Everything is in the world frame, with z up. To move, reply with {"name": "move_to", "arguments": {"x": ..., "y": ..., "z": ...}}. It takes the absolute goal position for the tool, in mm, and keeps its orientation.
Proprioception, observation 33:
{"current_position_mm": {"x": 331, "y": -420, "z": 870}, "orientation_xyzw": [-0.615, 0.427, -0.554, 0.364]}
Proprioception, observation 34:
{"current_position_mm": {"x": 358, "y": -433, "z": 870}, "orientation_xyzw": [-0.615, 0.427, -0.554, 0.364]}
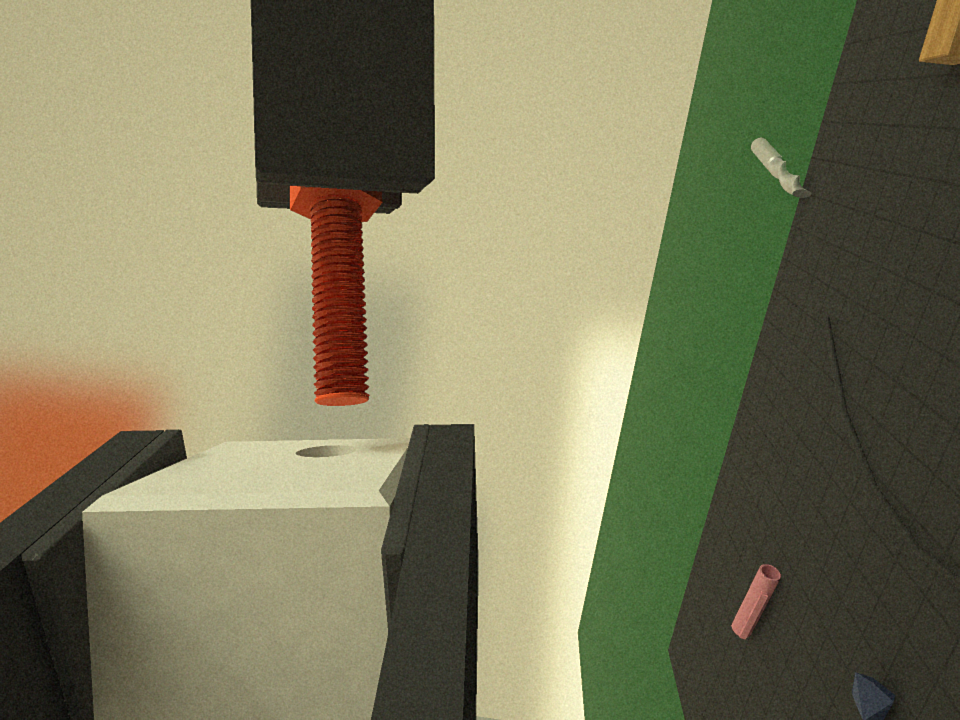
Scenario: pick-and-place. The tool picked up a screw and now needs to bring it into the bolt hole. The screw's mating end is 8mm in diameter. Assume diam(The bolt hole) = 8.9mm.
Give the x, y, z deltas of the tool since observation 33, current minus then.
{"x": 27, "y": -13, "z": 0}
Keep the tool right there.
{"name": "move_to", "arguments": {"x": 358, "y": -433, "z": 870}}
